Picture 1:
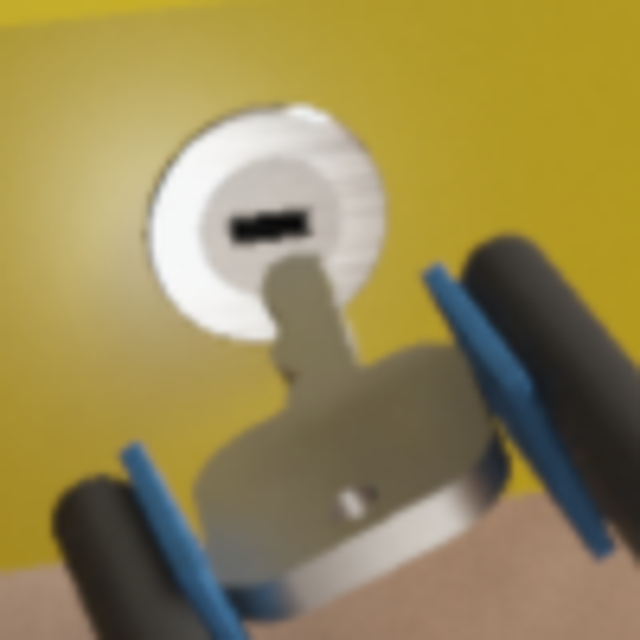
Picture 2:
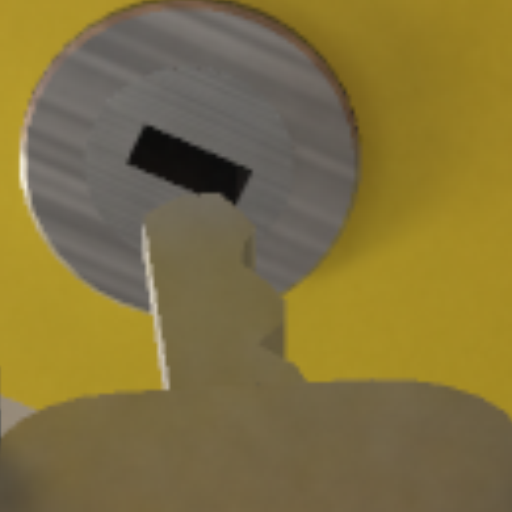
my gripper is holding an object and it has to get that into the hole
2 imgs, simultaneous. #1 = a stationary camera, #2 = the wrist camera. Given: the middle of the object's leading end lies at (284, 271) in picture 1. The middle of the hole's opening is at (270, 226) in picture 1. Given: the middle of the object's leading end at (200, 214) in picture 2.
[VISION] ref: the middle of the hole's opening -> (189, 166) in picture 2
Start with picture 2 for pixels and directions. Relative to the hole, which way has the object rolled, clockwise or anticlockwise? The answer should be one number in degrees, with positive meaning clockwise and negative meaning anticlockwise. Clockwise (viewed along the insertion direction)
-24.9

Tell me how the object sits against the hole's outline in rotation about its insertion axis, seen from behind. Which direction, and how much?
Counterclockwise, 24.9 degrees

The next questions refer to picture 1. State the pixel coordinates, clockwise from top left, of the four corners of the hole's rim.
(227, 216), (310, 205), (312, 237), (229, 248)

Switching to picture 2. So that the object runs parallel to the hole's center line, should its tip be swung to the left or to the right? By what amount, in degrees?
6.9° right

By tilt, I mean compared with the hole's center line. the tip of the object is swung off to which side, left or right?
left

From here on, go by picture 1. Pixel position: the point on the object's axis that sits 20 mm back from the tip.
(317, 374)

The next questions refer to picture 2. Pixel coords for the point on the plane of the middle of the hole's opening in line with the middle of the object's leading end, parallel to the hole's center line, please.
(206, 161)

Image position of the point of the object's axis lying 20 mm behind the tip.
(234, 363)

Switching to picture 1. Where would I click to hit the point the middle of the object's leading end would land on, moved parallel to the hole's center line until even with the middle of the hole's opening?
(261, 236)

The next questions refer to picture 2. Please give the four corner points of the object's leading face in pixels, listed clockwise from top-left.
(182, 194), (218, 193), (219, 234), (183, 235)

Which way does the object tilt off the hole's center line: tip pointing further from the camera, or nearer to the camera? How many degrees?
1.4° further

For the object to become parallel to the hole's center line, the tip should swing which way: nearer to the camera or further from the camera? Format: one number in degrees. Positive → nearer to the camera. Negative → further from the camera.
1.4

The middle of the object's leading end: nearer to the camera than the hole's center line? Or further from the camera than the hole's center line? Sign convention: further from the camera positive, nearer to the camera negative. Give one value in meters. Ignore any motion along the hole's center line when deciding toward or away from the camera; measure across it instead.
-0.0005

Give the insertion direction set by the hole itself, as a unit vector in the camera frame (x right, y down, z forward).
[0.01, -0.34, 0.94]

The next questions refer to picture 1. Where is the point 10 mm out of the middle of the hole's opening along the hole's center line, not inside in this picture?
(297, 266)

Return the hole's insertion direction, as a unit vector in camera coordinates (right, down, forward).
[-0.28, -0.22, 0.94]

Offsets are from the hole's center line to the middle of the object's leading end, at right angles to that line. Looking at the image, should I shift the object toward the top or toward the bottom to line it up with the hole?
Shift it toward the top of the image.

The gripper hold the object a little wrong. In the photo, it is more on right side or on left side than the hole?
Left side

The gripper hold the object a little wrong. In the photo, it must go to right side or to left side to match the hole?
Right side
